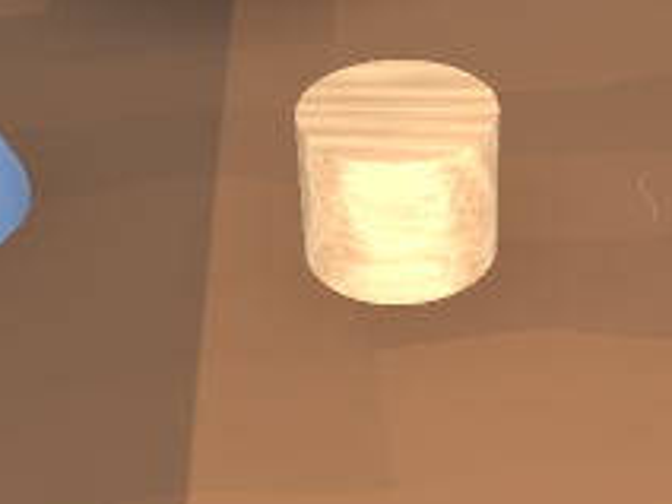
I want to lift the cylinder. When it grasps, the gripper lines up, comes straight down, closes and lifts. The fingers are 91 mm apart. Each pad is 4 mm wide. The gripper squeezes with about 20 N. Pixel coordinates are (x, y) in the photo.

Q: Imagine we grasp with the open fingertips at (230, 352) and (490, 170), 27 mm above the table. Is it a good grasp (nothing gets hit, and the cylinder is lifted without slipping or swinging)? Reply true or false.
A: false
